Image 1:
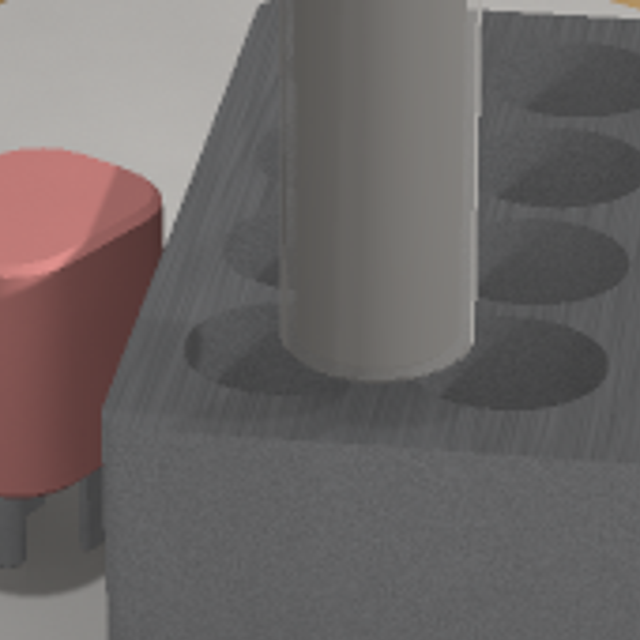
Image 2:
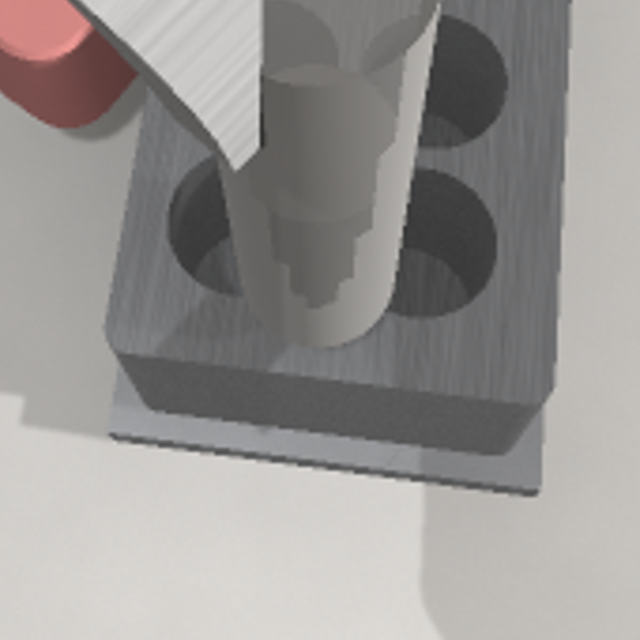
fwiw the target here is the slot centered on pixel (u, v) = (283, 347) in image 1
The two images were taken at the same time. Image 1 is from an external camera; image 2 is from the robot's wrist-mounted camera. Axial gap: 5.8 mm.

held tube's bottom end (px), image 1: (377, 342)
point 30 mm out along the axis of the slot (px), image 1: (282, 109)
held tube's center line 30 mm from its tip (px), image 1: (379, 99)
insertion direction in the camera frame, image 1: [0.00, 0.83, 0.56]
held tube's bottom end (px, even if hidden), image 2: (317, 272)
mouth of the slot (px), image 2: (243, 220)
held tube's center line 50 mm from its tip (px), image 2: (315, 147)
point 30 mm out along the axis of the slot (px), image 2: (231, 149)
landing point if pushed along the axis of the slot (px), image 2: (317, 283)
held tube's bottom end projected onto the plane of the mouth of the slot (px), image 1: (377, 387)

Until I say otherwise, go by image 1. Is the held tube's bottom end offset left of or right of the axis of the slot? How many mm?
right, 11 mm

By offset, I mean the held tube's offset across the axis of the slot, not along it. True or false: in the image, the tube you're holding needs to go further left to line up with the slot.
True

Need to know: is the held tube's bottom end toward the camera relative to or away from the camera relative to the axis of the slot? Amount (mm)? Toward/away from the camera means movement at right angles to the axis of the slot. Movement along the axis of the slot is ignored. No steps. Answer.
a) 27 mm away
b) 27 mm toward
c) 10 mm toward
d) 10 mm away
c
